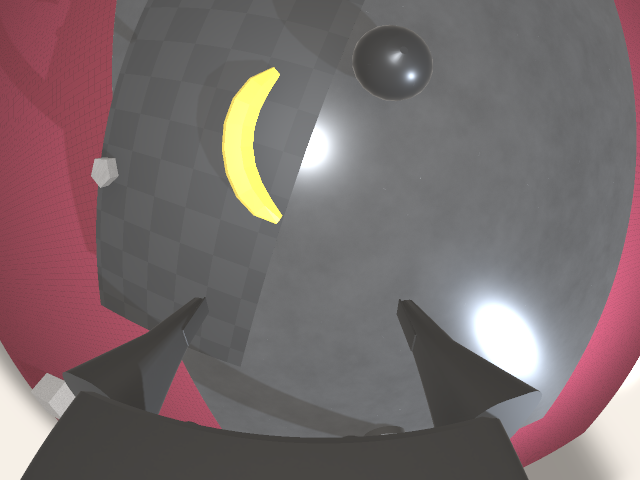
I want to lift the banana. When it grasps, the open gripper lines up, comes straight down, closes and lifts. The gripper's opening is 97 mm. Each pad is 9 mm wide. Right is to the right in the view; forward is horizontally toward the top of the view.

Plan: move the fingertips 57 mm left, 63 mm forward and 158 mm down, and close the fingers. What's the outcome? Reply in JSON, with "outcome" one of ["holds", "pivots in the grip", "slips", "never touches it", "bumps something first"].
{"outcome": "holds"}
